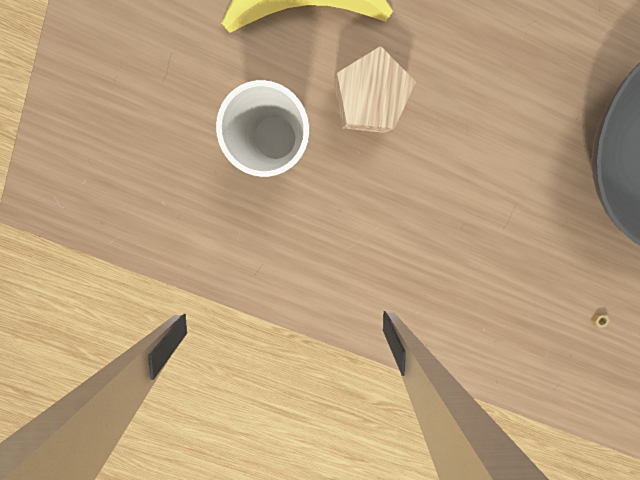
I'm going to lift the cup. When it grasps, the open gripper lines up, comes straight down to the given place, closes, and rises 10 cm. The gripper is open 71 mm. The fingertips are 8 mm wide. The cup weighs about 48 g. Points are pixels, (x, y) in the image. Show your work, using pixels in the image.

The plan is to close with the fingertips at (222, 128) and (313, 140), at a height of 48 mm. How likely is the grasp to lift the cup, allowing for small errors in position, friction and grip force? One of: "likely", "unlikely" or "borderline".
Way in: clear.
The fingers overlap it by 40 mm from their tips.
Width at the pads: 59 mm
Once gripped, the pads press on it head-on.
Weight: about 48 g
Center of mass: (270, 134), 1 mm horizontally from the middle of where it's gripped
The pads can hold that.
Answer: likely
